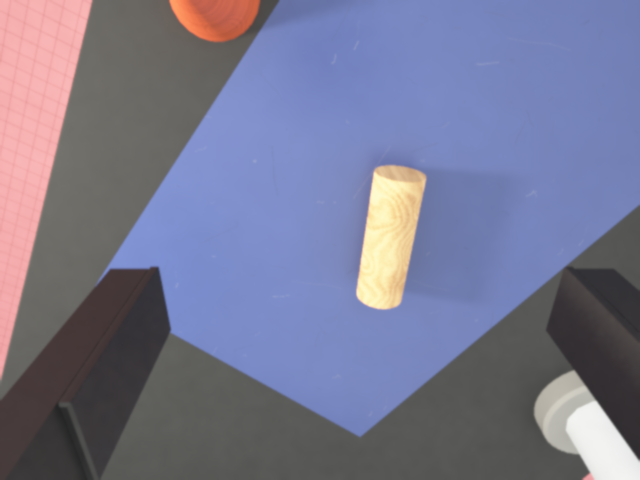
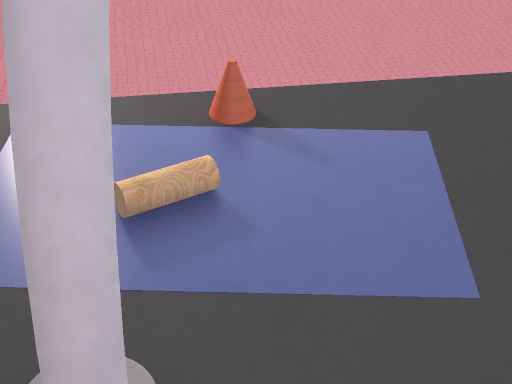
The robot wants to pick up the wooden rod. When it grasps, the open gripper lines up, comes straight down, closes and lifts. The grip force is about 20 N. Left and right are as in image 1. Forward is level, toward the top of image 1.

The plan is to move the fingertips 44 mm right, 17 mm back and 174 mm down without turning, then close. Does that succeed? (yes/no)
no

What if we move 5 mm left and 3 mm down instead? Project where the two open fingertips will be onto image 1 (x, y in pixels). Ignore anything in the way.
(149, 292) and (528, 292)
